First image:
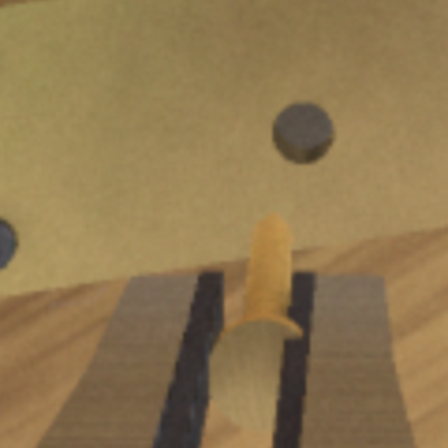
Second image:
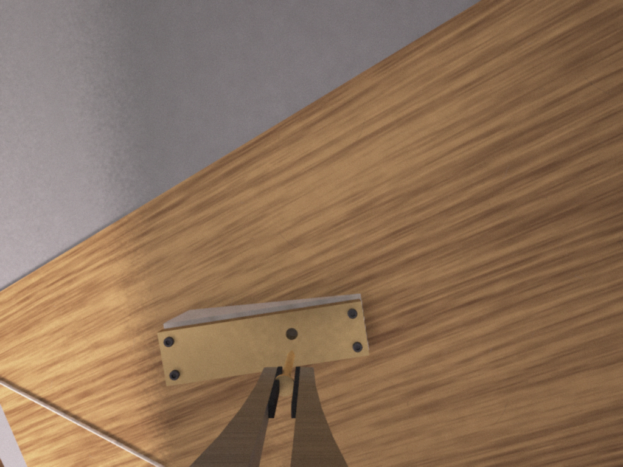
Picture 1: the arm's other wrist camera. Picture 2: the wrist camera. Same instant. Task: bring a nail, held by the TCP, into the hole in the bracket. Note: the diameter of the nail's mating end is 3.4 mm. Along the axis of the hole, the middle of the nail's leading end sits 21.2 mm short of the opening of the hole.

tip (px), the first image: [273, 214]
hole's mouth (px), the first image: [303, 133]
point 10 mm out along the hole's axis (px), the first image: [298, 167]
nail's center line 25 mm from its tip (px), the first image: [263, 346]
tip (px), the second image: [292, 350]
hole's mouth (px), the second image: [291, 334]
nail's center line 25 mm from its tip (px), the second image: [285, 379]
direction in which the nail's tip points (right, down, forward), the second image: [0.04, -0.03, 1.00]
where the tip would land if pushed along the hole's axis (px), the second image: [294, 333]
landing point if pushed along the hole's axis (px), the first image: [287, 136]
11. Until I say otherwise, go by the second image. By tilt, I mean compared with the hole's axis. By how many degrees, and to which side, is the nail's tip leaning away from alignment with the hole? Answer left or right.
2 degrees, right
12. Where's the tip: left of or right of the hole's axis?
right
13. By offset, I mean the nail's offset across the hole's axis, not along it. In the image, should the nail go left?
Yes
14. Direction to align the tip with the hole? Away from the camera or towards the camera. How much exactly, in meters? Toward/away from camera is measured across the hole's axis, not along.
away, 0.001 m
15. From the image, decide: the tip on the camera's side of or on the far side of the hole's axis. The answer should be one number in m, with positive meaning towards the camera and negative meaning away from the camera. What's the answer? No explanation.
+0.001
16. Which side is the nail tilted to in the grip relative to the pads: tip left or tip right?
right
